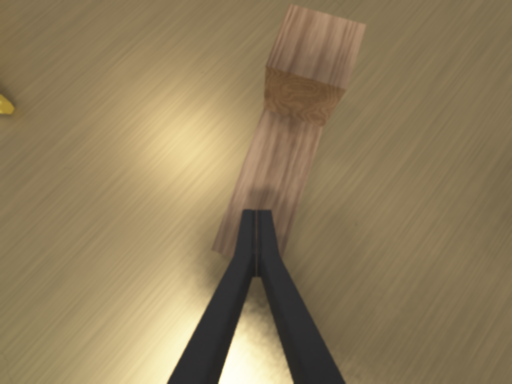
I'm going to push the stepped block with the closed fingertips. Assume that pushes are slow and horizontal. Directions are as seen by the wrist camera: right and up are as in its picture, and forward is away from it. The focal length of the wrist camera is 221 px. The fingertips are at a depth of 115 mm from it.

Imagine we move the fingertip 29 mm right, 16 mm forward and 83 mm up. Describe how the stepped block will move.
It slides along with almost no turn.

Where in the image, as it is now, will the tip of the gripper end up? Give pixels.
(306, 77)

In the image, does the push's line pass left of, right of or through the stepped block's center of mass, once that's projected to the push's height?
Through it

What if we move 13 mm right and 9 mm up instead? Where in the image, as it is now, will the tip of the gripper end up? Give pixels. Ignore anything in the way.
(281, 204)

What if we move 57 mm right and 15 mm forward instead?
(354, 218)
